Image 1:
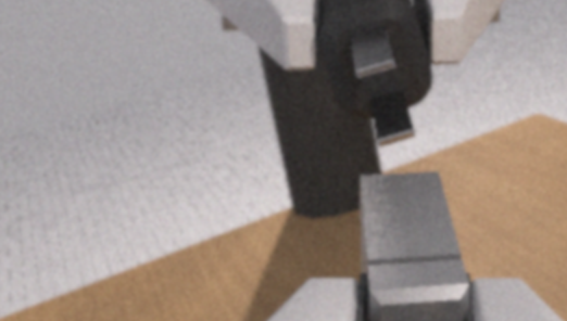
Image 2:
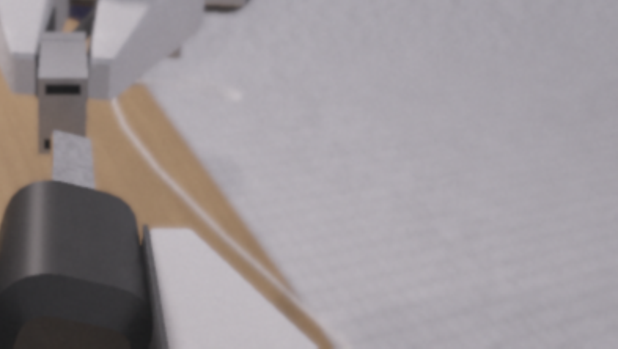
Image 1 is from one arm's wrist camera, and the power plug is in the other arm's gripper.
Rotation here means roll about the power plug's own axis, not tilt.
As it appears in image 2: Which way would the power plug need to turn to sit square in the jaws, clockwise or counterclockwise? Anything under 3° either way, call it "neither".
Counterclockwise
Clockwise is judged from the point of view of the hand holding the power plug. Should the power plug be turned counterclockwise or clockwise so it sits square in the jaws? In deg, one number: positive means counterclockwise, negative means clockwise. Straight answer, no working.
15
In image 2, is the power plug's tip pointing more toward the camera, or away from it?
Away
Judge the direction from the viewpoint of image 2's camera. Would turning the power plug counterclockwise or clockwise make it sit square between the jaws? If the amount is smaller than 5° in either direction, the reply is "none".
Counterclockwise
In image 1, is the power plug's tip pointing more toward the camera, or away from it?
Toward
